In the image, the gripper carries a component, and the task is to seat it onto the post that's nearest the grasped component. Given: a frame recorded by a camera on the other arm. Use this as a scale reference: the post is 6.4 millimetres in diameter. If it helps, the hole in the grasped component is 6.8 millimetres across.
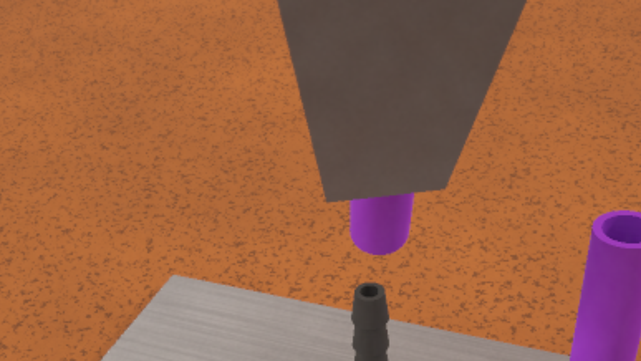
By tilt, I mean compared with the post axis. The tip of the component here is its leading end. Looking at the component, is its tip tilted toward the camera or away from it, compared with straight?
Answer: away
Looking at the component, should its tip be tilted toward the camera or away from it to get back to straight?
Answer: toward
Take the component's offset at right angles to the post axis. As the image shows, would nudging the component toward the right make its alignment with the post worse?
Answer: Yes
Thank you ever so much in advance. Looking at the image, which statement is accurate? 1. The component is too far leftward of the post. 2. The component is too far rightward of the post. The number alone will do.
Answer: 2
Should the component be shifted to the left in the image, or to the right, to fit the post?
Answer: It should be shifted to the left.
